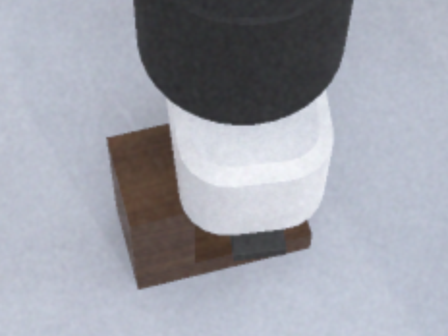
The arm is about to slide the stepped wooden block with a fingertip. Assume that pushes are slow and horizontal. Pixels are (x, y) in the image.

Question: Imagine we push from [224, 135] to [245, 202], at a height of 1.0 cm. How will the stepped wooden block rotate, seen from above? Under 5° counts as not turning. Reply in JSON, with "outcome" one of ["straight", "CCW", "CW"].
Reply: {"outcome": "CW"}
